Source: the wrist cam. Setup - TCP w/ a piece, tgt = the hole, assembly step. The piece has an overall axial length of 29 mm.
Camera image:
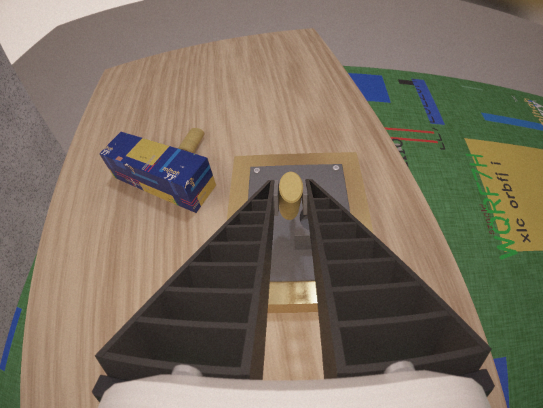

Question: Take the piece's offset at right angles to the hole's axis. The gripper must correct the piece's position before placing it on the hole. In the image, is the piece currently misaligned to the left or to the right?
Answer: To the left
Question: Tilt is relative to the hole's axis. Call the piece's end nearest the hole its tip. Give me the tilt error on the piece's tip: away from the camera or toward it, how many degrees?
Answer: Away from the camera, 16°
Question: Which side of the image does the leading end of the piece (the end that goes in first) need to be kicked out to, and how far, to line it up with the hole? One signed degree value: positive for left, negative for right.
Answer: -4°
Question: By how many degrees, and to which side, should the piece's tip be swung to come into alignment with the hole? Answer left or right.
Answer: 4 degrees, right
